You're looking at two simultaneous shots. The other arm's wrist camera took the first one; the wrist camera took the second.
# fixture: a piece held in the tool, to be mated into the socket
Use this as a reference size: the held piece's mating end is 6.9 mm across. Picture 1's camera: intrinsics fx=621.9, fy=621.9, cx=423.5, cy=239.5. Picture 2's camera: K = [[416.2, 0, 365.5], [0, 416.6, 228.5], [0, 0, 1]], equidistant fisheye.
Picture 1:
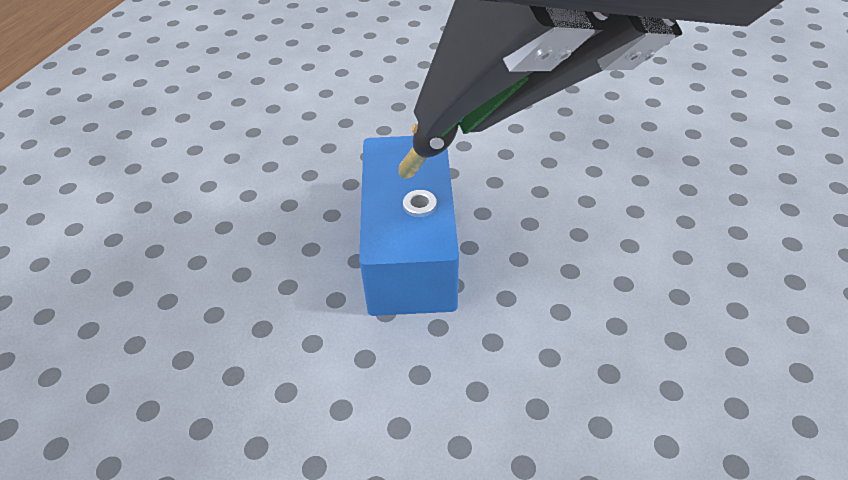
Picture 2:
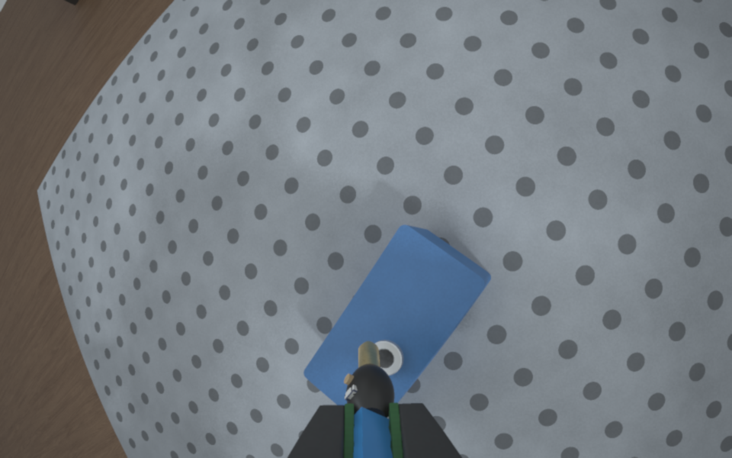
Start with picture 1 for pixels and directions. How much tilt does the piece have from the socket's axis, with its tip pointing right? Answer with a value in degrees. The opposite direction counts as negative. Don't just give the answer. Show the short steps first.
Tip at (403, 174)
20 mm back along its center line: (428, 141)
If it were straight, that would be at (400, 133)
The difference has a component of 27.3 px right
At about 2.73 px/mm, that's 27.3 / 2.73 = 10.0 mm
Its tail end leans asin(10.0 / 20) = 30° that way, so its tip points left
Answer: -30
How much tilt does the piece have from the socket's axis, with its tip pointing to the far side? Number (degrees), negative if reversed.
7
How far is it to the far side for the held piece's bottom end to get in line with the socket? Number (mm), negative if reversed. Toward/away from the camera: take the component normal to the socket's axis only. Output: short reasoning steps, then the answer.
Picture 1: tip at (403, 174), socket at (419, 200)
Picture 2: tip at (368, 345), socket at (384, 358)
Let g be the gap along the axis, d the offset away from picture 1's camera, and s the offset to the right in picture 1
s ≈ -5.9 mm
In picture 1 it looks 10.4 mm out along the axis: 0.72 g + 0.69 d + 0.01 s = 10.4
In picture 2 it looks 1.6 mm out along the axis: 0.4 g - 0.88 d - 0.25 s = 1.6
Solving: g = 10.2 mm, d = 4.5 mm
Answer: -4.5
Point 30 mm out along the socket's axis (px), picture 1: (417, 140)
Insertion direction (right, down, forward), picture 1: [0.03, 0.67, 0.74]
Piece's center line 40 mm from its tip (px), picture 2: (371, 429)
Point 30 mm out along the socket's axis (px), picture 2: (351, 382)
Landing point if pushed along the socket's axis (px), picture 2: (378, 339)
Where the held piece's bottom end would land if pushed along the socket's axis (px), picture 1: (404, 193)
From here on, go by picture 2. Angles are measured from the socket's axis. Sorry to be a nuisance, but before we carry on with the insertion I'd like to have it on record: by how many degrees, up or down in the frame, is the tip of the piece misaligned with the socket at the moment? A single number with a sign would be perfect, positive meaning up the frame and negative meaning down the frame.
+21°
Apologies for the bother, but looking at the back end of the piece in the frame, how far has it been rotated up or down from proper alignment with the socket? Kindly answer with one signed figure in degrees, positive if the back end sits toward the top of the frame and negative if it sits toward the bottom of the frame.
-21°
